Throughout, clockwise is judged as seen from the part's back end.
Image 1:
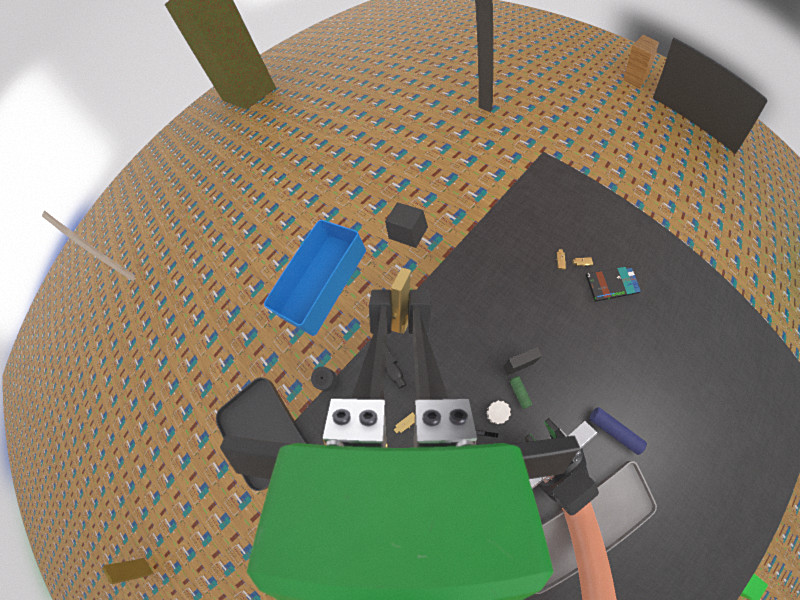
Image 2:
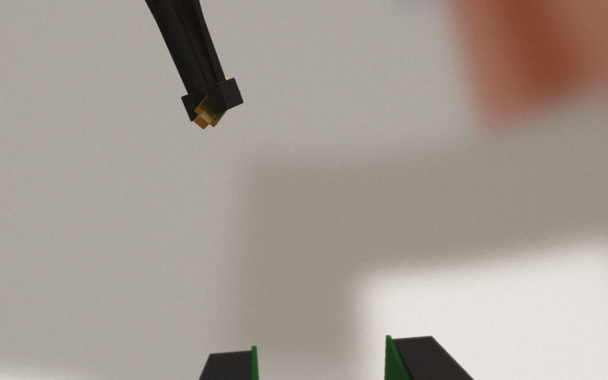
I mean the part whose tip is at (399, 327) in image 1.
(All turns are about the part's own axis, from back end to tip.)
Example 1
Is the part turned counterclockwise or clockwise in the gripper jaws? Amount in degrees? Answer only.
20° clockwise

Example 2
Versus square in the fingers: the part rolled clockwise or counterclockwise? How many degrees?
20° clockwise

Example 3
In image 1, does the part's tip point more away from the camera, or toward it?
Away
